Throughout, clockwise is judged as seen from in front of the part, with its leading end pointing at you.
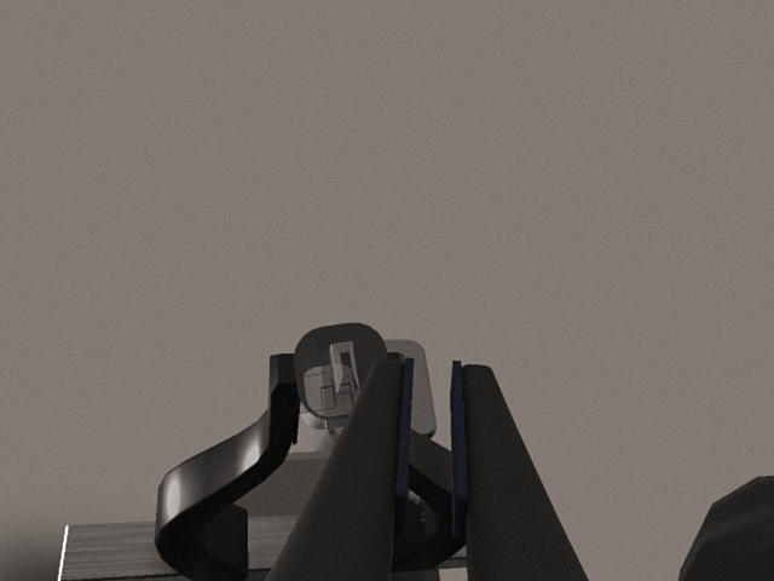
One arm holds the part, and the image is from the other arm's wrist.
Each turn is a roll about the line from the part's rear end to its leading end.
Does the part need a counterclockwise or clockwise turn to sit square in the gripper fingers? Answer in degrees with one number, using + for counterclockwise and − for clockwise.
-7
